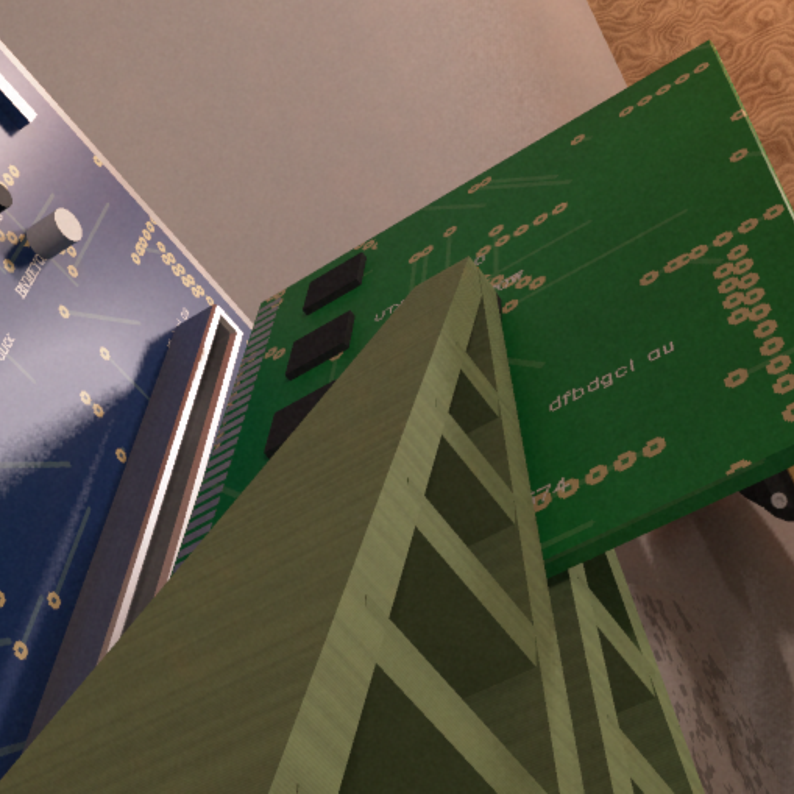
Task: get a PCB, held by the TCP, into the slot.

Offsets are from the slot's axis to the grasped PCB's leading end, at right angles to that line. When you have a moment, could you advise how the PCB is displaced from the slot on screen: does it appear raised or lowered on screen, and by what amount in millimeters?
Raised, 1.2 mm

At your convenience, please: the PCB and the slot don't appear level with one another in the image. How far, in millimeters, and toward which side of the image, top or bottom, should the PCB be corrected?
Toward the bottom, 1.2 mm

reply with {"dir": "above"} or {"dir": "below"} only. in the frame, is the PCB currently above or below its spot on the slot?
{"dir": "above"}

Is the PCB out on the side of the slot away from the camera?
No

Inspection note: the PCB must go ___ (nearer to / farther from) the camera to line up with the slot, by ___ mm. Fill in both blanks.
Farther from, 0.9 mm

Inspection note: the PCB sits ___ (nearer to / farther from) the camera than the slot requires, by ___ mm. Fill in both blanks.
Nearer to, 0.9 mm

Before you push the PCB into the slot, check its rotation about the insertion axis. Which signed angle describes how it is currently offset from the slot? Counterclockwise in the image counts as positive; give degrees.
-3°

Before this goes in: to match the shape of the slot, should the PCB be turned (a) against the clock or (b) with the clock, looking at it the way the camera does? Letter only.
a

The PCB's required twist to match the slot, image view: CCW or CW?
CCW
